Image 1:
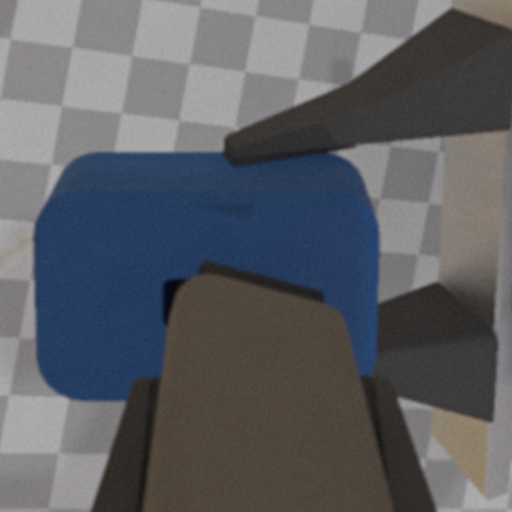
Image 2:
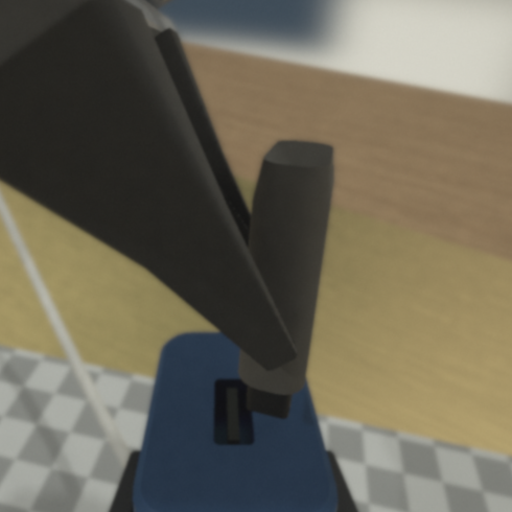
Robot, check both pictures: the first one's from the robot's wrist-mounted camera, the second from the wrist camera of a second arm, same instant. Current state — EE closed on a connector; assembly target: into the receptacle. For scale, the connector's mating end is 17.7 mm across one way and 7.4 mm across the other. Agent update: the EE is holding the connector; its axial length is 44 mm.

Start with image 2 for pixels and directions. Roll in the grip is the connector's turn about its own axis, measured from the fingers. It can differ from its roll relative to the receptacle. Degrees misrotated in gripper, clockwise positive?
+15.9°

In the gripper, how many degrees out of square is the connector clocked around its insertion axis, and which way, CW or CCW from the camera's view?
15.9° CW

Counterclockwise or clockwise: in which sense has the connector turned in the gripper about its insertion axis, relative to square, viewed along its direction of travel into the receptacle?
Clockwise

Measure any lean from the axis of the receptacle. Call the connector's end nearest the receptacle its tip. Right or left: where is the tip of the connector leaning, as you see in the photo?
left

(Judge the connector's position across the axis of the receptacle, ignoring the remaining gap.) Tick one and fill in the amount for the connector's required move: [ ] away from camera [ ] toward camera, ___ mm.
Away from camera, 4.3 mm

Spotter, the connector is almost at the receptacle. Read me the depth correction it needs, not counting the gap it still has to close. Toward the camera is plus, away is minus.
-4.3 mm

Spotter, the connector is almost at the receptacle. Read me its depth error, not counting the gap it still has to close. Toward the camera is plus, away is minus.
+4.3 mm

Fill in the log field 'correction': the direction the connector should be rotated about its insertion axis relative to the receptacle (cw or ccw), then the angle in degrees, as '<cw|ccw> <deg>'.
ccw 15.9

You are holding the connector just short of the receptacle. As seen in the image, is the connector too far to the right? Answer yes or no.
Yes

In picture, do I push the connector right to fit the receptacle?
No

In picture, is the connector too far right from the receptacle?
Yes
